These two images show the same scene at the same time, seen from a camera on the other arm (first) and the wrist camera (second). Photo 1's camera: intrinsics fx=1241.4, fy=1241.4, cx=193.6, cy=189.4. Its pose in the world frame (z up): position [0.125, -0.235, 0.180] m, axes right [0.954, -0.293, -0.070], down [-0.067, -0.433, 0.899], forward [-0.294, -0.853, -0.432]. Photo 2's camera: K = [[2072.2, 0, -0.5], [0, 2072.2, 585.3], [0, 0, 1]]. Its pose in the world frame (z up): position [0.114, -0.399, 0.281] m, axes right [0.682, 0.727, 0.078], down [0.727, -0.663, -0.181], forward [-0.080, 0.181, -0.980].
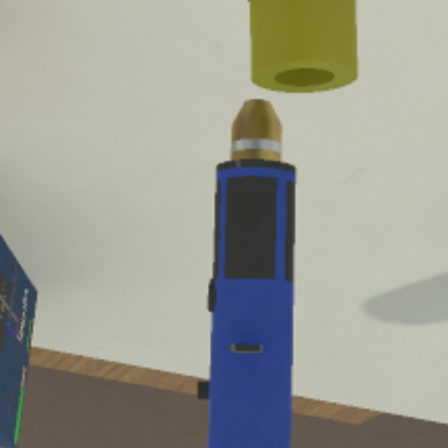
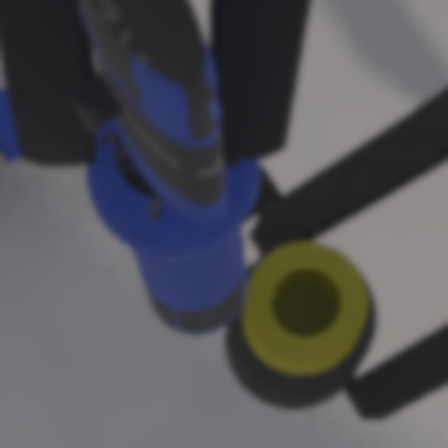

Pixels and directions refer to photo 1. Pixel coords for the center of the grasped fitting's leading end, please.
[257, 102]
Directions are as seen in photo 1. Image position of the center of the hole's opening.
[304, 77]
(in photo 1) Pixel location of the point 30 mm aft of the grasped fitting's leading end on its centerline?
[250, 404]
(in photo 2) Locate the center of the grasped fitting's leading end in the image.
[200, 300]
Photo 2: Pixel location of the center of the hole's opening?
[306, 302]
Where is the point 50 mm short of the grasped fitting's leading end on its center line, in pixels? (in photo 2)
[169, 152]
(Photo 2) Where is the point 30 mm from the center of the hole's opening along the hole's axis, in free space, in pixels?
[326, 236]
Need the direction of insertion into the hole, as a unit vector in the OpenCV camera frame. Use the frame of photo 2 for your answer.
[0.10, 0.01, 0.99]
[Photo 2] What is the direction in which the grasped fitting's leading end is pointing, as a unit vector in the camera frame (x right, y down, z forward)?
[0.13, 0.04, 0.99]
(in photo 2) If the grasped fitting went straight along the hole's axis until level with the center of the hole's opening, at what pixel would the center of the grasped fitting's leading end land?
[200, 300]
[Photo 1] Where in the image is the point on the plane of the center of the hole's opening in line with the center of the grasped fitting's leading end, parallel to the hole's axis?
[257, 100]
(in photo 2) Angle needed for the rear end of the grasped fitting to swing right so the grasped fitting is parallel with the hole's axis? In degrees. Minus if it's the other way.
1.9
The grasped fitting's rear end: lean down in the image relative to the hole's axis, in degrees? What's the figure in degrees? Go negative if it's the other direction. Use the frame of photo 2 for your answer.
-1.4
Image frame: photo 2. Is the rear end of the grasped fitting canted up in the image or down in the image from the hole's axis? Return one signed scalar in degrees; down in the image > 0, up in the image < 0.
-1.4
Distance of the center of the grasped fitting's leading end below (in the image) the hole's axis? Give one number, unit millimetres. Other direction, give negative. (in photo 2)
0
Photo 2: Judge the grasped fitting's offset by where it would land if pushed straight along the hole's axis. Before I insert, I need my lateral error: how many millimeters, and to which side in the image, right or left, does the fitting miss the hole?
9 mm, left
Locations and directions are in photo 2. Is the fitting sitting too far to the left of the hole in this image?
Yes
